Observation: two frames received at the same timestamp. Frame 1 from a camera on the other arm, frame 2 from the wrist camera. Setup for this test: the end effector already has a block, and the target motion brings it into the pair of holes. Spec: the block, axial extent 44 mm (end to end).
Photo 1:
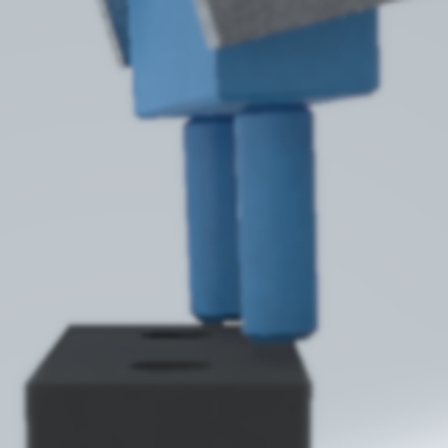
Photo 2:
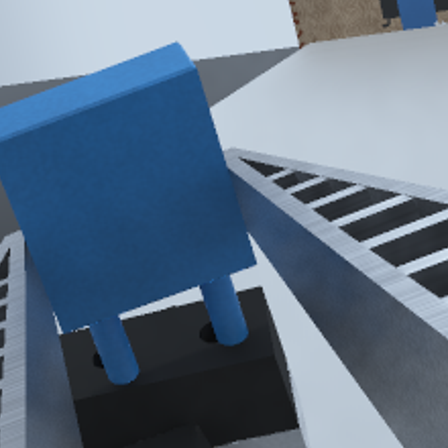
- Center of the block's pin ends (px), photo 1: (250, 329)
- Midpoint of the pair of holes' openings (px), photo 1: (173, 349)
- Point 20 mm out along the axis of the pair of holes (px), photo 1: (172, 5)
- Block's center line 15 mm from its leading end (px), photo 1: (241, 80)
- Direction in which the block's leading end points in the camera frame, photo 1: [0.05, 0.97, 0.24]
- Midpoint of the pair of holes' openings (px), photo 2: (160, 344)
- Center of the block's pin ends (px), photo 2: (179, 357)
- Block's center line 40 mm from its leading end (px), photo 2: (94, 120)
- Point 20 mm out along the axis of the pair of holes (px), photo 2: (118, 238)
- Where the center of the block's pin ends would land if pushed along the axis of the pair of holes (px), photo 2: (180, 361)
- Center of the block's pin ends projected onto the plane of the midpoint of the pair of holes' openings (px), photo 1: (249, 344)
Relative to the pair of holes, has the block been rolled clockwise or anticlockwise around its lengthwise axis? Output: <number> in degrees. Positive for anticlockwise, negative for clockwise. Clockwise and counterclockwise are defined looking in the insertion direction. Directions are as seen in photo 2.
12
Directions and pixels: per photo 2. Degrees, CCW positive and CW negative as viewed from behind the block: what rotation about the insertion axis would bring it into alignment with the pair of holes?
-12°
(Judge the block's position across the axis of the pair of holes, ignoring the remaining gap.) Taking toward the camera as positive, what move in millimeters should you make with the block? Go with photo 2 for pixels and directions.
-5 mm
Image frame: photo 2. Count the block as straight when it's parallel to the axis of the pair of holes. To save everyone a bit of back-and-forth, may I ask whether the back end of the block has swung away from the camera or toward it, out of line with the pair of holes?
Away
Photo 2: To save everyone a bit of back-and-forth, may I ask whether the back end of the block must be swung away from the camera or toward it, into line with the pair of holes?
Toward
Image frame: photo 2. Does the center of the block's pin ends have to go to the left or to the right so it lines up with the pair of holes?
Left
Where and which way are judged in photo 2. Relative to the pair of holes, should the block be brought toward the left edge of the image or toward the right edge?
It should be brought toward the left edge.
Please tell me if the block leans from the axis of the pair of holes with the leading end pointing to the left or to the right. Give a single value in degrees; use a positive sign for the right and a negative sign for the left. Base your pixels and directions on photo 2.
-1
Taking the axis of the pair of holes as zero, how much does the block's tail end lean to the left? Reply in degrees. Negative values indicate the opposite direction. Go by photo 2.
-1
